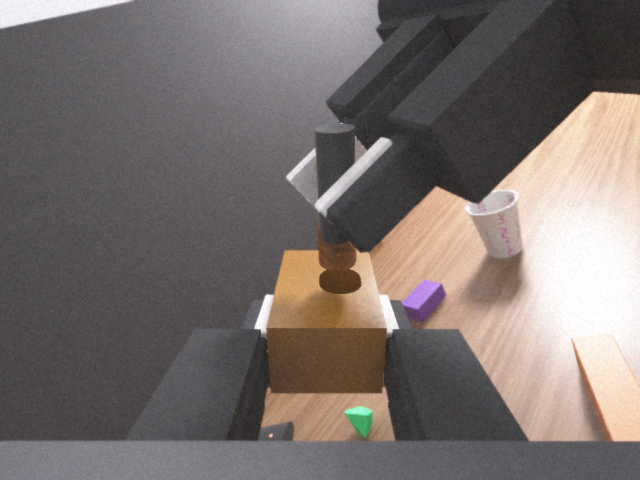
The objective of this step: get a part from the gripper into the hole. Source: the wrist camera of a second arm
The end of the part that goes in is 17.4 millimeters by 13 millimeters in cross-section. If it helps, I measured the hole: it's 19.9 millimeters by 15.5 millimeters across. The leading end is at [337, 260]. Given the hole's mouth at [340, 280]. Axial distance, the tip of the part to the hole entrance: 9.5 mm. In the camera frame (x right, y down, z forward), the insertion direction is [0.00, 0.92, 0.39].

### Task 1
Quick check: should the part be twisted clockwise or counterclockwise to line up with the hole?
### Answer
counterclockwise
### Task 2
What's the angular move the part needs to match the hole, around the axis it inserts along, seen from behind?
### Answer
5 degrees counterclockwise
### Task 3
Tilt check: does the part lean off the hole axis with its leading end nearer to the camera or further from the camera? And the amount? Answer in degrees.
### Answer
nearer, 1 degree
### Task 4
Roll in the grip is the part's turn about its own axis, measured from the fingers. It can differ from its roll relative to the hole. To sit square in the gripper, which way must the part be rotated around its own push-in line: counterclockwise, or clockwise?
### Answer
It must be rotated counterclockwise, by 25 degrees.
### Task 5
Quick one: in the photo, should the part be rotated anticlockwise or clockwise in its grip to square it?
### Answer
It should be rotated anticlockwise in its grip.
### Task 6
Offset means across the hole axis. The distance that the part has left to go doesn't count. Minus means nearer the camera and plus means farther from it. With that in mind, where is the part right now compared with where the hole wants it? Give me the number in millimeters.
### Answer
-2.8 mm
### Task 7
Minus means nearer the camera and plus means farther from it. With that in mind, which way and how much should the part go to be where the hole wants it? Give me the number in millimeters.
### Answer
+2.8 mm
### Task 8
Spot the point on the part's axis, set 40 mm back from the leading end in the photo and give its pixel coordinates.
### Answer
[335, 144]
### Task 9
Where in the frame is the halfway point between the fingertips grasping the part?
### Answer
[320, 212]
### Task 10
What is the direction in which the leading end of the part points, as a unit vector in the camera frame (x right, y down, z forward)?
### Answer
[0.03, 0.93, 0.37]
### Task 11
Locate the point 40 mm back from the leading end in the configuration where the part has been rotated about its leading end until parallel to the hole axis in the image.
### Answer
[339, 144]
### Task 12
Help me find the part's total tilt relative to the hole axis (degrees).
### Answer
2 degrees
